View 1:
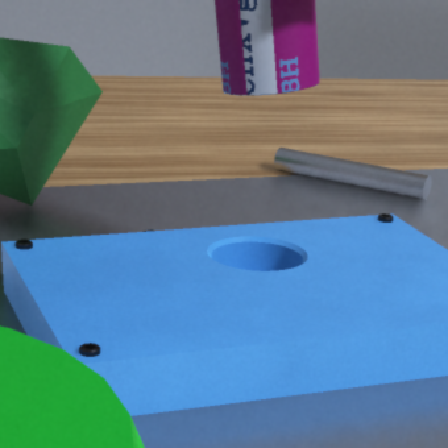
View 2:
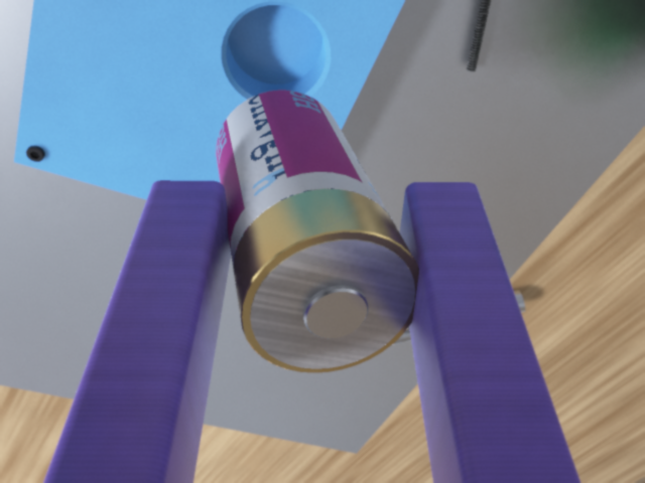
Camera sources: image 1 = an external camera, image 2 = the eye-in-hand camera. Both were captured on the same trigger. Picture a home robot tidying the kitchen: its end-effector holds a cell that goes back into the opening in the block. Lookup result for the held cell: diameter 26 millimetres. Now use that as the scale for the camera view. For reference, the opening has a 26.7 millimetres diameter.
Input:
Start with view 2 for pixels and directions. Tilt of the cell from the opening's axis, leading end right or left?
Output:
left

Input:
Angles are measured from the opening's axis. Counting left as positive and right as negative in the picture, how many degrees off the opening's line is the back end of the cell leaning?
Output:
-8.0°

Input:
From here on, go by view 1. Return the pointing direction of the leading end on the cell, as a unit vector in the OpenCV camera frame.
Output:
[0.09, 0.88, 0.46]

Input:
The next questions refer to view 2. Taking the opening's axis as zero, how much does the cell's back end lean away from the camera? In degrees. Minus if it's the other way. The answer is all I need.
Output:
-4.0

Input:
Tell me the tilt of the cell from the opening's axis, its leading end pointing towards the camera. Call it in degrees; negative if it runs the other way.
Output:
-4.0

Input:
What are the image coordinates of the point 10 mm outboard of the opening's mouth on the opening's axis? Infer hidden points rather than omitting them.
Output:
(276, 73)

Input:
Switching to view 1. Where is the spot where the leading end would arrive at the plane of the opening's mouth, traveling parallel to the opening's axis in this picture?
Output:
(260, 252)

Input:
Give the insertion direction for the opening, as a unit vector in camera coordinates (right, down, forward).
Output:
[-0.05, 0.86, 0.51]

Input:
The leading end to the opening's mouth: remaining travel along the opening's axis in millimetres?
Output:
45.9 mm

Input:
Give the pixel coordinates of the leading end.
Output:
(271, 87)

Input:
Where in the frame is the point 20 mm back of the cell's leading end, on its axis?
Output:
(265, 6)

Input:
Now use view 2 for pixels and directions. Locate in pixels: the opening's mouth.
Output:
(276, 57)

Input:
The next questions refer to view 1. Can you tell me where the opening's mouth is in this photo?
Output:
(257, 253)

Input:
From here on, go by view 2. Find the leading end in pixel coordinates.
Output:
(279, 150)

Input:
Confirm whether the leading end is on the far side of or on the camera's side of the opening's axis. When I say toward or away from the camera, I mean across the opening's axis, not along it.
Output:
far side

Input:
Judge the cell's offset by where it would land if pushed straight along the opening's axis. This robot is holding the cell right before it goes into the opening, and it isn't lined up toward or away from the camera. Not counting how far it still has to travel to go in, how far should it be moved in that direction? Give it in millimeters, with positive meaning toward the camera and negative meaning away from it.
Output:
+1.2 mm

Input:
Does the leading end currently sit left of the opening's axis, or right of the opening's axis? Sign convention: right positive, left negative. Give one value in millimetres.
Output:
0.1

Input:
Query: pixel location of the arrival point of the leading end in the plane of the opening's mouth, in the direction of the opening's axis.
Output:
(276, 62)

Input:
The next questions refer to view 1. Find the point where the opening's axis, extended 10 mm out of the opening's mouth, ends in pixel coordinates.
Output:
(259, 219)

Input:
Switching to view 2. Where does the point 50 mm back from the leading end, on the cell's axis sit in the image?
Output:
(334, 309)
